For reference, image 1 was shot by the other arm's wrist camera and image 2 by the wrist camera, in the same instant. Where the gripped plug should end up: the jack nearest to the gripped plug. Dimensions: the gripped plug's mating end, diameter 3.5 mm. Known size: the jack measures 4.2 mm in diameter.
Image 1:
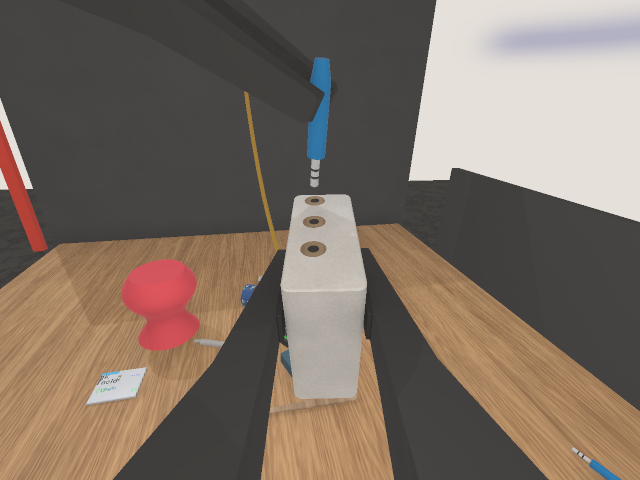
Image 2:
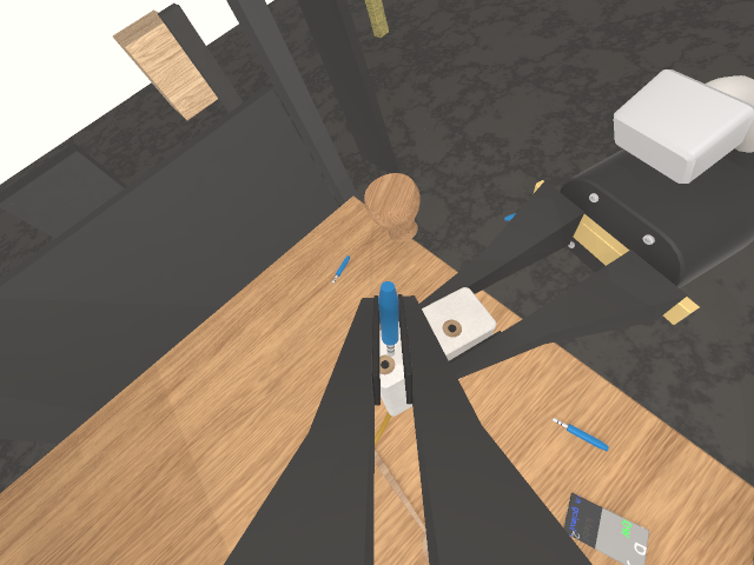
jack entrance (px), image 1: x=314, y=200
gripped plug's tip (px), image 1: x=314, y=185
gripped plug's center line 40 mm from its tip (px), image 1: x=320, y=86
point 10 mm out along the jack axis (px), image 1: x=314, y=180
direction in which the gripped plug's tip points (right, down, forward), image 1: [-0.08, 0.78, 0.63]
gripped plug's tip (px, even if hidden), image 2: x=391, y=353
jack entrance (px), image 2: x=385, y=364
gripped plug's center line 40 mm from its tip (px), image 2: x=388, y=301
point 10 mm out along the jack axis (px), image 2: x=383, y=357
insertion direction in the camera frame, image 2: [0.09, 0.56, 0.83]
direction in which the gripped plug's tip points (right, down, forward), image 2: [0.04, 0.65, 0.75]
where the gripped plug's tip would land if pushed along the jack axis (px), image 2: x=392, y=360
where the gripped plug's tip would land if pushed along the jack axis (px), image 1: x=314, y=204
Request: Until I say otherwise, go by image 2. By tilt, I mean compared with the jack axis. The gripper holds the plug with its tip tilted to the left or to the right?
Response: The tip is tilted to the left.
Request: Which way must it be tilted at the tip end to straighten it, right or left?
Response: right
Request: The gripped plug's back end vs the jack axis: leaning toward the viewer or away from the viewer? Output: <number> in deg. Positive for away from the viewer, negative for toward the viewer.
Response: 6
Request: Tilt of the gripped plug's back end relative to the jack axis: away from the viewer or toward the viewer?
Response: away
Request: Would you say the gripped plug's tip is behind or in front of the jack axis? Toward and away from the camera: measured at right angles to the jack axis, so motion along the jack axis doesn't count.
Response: behind
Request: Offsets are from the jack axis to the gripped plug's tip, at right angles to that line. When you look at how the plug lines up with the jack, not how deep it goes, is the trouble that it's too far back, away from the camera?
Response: Yes
